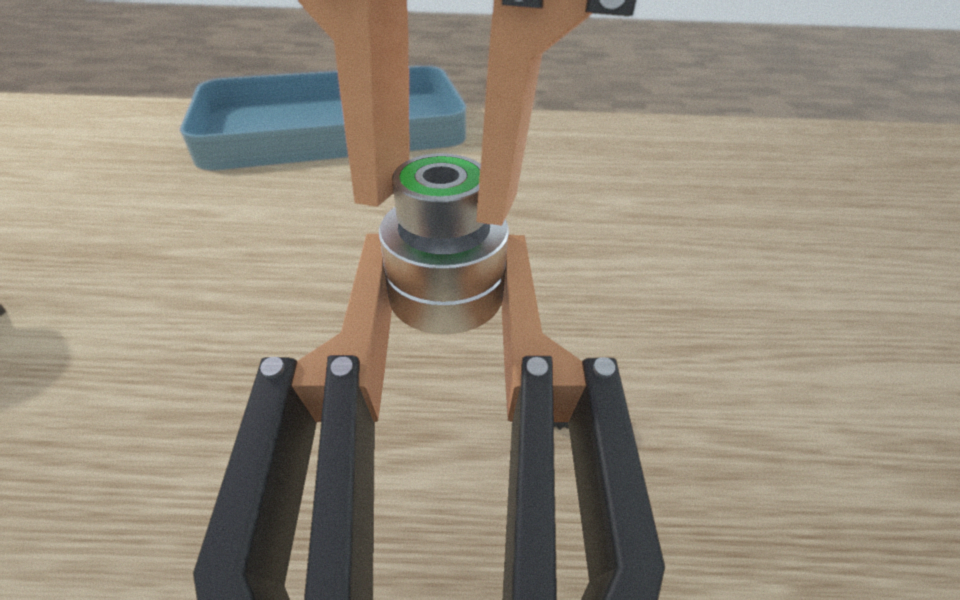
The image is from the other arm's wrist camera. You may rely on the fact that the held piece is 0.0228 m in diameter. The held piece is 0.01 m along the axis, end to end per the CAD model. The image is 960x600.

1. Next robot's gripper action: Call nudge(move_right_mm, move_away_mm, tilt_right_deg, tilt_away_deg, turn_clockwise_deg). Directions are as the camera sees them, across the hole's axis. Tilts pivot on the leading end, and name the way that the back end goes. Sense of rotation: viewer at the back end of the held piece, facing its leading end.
nudge(0.3, 0.0, 0, 0, 0)
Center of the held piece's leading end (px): (442, 212)
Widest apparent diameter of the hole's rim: 92 px
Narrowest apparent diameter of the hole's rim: 52 px
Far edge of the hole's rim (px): (443, 201)
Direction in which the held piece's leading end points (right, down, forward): [-0.02, 0.73, 0.68]
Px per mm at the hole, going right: 3.9

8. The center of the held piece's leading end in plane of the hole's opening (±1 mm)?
No
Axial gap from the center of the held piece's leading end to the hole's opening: 4 mm
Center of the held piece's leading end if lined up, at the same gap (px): (443, 211)
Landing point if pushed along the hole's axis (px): (442, 226)
